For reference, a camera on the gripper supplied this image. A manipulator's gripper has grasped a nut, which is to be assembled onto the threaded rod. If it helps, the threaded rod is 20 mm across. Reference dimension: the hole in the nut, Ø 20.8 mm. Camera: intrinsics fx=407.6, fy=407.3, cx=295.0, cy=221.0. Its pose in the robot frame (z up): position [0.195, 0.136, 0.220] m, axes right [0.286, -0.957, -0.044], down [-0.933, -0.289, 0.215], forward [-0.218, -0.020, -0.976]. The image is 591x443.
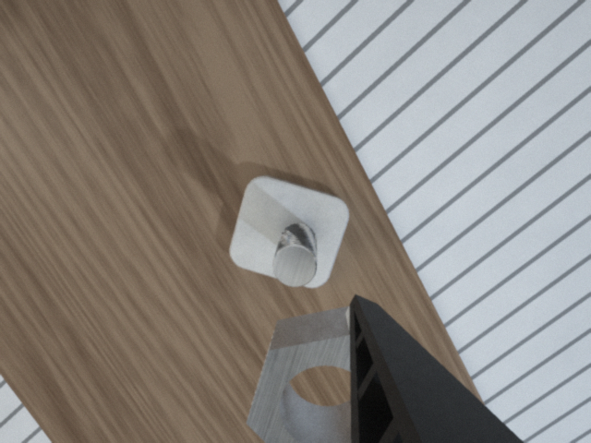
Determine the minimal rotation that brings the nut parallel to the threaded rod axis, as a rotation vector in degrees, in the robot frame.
[2, -3, 0]
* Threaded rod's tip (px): (294, 266)
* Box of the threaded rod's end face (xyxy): [273, 246, 315, 286]
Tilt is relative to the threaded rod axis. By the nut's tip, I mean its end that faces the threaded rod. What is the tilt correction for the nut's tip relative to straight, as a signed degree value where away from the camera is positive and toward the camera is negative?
-3°
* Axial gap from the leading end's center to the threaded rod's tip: 71 mm
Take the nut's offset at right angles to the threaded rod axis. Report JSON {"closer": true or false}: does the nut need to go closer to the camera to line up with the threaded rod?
{"closer": true}
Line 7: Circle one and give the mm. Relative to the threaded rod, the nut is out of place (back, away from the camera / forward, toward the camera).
Back, away from the camera, 4 mm
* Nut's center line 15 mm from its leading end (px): (326, 404)
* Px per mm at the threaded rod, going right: 2.3
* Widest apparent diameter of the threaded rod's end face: 42 px
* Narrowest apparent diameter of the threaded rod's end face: 40 px
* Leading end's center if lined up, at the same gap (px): (282, 354)
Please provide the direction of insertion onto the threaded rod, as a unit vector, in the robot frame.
[0.00, 0.00, -1.00]
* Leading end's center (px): (325, 369)
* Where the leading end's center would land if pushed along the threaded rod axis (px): (321, 276)
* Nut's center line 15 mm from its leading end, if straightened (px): (327, 407)
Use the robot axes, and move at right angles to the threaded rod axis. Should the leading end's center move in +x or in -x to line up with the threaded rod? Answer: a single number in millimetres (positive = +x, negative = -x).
1
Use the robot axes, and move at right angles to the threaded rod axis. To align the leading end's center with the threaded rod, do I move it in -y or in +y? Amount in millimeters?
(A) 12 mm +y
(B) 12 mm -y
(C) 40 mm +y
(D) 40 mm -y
A
